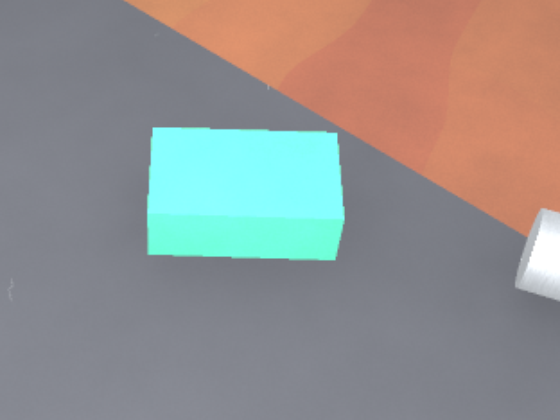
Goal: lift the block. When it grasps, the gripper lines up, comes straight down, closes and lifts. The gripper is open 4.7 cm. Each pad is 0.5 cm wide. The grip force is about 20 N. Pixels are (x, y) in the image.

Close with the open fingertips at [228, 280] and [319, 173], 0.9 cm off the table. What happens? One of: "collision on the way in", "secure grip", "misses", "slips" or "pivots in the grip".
collision on the way in
